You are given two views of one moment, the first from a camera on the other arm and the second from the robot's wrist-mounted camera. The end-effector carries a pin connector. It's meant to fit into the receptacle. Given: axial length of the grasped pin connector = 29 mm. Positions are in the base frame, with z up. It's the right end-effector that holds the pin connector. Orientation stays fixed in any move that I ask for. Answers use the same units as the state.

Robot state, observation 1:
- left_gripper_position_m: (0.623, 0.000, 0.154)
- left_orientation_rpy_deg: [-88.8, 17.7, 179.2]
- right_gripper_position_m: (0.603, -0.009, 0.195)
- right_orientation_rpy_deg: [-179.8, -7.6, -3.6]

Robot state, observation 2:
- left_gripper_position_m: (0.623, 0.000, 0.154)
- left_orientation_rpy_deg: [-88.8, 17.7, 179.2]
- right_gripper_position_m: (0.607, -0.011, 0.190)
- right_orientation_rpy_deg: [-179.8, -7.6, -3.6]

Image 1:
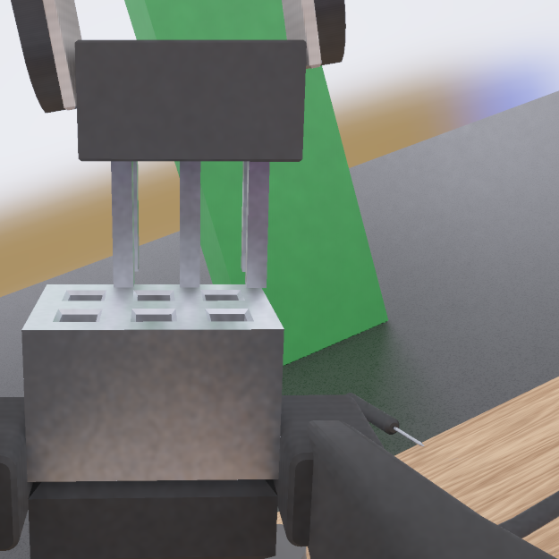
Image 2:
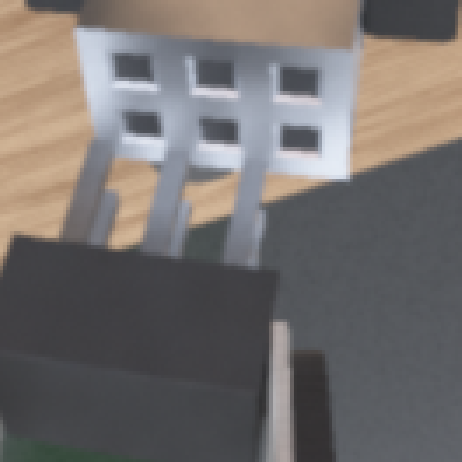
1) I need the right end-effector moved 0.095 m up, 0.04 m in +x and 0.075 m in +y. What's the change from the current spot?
(0.040, 0.075, 0.095)

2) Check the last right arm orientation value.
[-179.8, -7.6, -3.6]
